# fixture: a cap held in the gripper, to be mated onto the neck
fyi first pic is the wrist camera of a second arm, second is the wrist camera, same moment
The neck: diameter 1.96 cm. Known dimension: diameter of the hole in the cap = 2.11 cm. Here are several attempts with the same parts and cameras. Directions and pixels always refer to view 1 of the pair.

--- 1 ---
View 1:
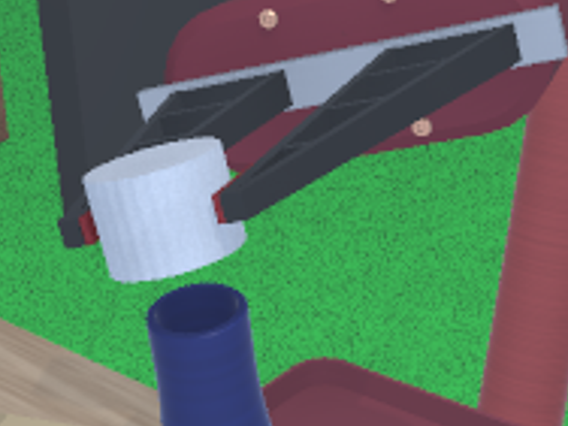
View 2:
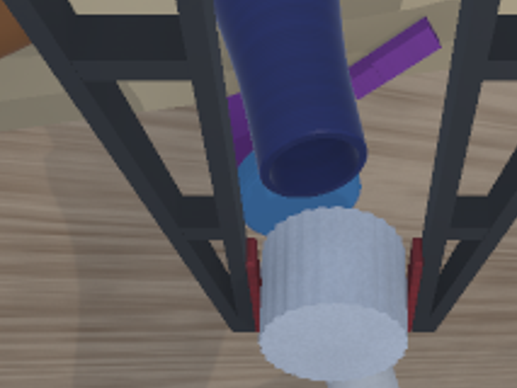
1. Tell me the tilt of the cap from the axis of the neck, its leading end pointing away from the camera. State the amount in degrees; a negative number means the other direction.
-14.6
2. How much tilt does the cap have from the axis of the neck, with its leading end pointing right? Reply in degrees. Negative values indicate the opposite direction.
6.2
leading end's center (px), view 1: (178, 255)
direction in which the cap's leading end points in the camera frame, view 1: [0.25, 0.95, 0.17]

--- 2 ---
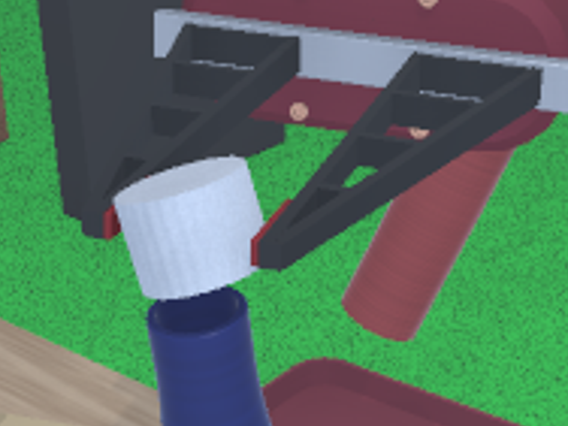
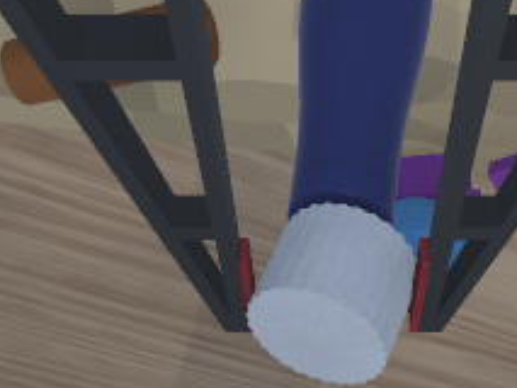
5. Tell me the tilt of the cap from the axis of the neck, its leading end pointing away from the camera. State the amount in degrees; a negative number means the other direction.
-14.4
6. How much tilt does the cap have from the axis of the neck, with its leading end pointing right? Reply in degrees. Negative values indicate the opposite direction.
7.9
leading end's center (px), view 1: (207, 271)
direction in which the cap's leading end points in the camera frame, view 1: [0.27, 0.95, 0.17]

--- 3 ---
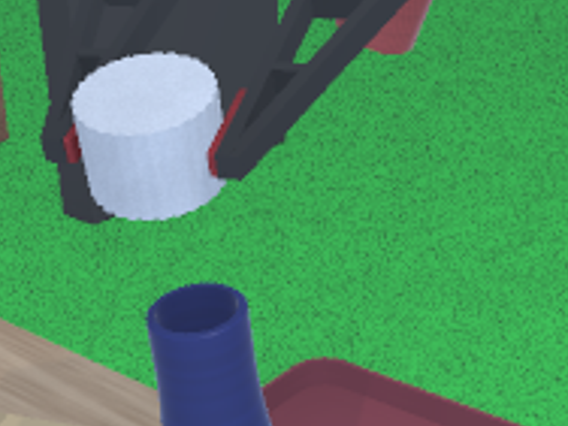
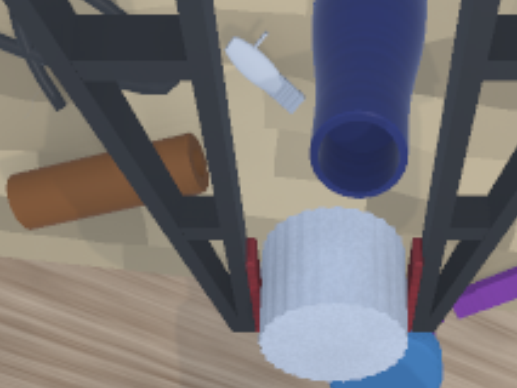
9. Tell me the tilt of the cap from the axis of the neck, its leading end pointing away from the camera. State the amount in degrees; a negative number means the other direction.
11.3
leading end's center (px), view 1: (160, 175)
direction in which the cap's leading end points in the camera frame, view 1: [0.08, 0.82, 0.57]

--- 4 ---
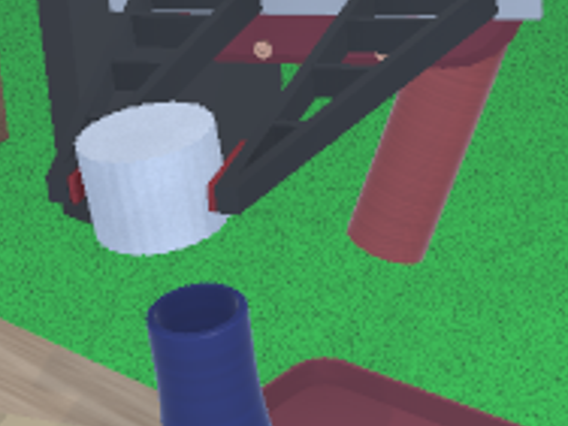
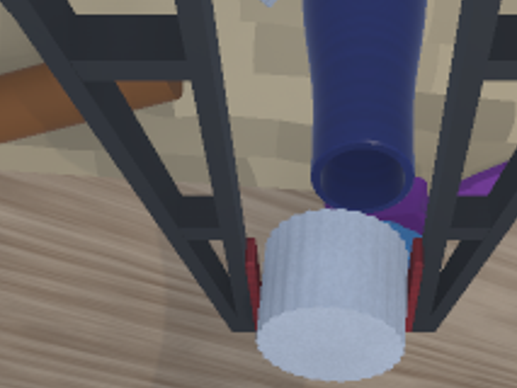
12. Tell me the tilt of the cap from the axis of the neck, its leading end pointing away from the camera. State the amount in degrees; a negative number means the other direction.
-0.6
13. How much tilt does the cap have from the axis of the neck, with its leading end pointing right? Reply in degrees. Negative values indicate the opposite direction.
2.4
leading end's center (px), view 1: (163, 220)
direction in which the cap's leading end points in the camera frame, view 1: [0.14, 0.91, 0.39]

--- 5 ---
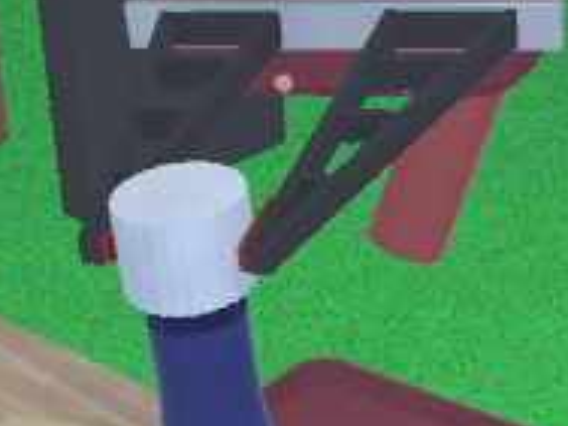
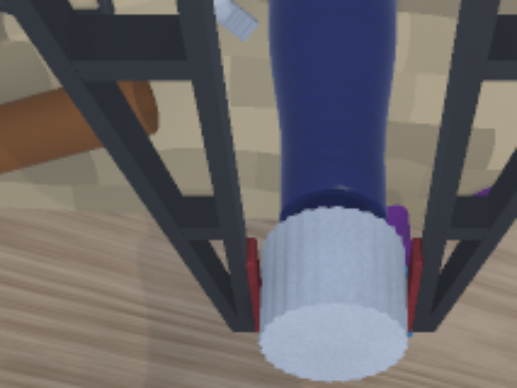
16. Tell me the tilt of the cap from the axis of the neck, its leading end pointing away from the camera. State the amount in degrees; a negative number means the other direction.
0.0
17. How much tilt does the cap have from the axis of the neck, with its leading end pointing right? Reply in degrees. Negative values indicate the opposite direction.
0.0
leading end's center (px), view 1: (191, 279)
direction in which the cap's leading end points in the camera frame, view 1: [0.10, 0.91, 0.40]

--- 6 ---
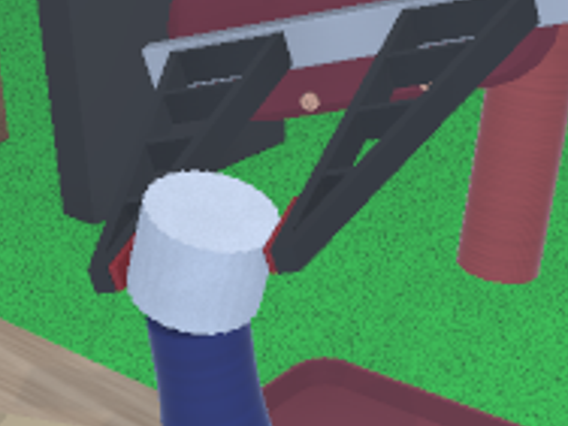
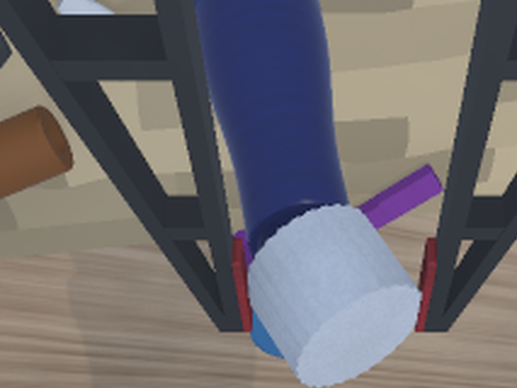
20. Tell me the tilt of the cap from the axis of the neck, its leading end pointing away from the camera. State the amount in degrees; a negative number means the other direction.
8.6
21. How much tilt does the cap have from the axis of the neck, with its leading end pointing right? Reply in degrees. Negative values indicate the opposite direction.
-17.8
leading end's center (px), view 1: (193, 289)
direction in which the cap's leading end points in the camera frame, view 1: [-0.23, 0.85, 0.47]
